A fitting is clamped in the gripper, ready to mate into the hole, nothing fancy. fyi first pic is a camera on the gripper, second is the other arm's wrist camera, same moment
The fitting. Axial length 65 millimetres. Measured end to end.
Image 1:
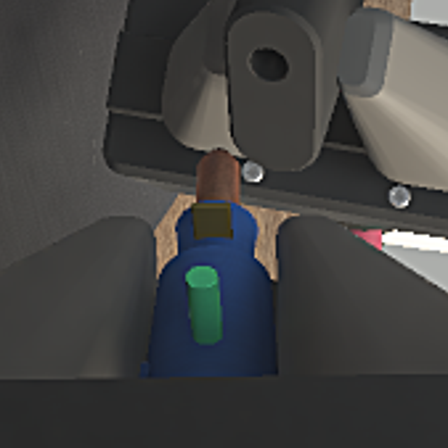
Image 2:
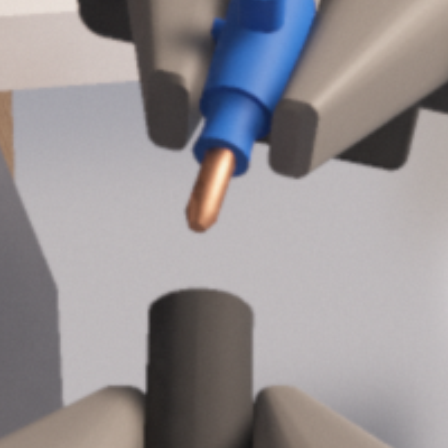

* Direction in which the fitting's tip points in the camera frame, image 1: [-0.05, -0.73, 0.69]
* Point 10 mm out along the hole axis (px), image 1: (250, 108)
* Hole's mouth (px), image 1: (268, 65)
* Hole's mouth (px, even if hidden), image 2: (202, 345)
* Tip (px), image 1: (219, 157)
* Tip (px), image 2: (196, 227)
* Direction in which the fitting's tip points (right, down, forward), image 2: [-0.25, 0.90, -0.35]
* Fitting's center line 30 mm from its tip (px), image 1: (214, 319)
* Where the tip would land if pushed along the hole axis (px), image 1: (258, 60)
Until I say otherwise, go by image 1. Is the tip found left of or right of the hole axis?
Left
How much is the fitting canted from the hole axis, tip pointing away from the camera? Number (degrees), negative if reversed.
9
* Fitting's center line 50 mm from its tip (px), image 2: (272, 8)
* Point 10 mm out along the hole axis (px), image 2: (203, 288)
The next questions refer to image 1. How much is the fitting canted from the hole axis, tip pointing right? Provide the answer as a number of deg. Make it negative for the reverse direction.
-13
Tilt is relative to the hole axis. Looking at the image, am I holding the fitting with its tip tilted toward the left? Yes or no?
Yes
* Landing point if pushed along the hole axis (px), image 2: (194, 347)
